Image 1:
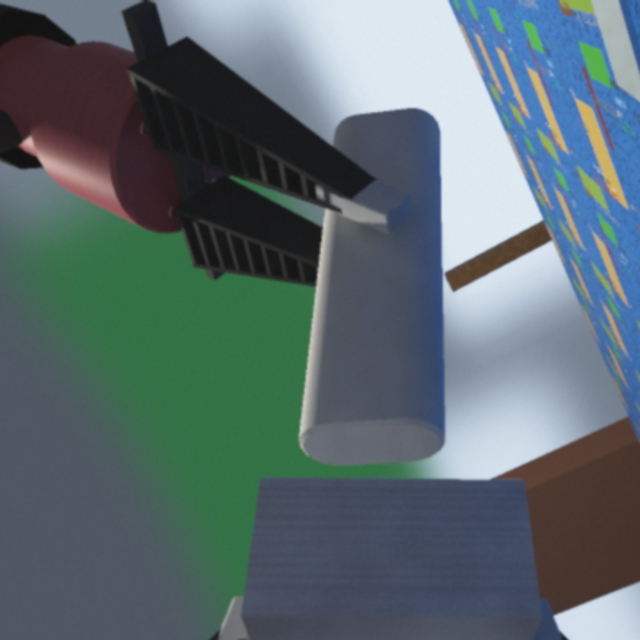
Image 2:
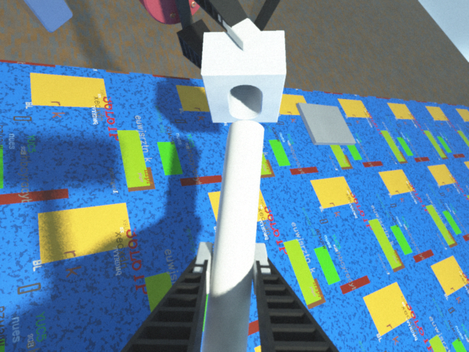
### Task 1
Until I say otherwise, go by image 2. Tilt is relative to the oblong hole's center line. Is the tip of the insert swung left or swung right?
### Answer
It's swung right.

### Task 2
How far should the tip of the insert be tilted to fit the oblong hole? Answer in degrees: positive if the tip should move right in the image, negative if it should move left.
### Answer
-5°

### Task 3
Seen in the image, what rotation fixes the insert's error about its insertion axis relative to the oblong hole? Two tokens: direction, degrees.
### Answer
anticlockwise 10

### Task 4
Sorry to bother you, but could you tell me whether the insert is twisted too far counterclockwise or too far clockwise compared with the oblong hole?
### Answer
Clockwise

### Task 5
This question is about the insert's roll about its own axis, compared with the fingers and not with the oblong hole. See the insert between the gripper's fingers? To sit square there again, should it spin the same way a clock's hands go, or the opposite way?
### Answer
It should spin the opposite way to a clock's hands, by 6°.

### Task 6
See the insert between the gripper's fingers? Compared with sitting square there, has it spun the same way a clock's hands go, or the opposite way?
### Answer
It has spun the same way as a clock's hands, by 6°.

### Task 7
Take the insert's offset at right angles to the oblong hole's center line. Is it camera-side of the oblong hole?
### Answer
Yes.

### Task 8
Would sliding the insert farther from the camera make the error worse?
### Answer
No
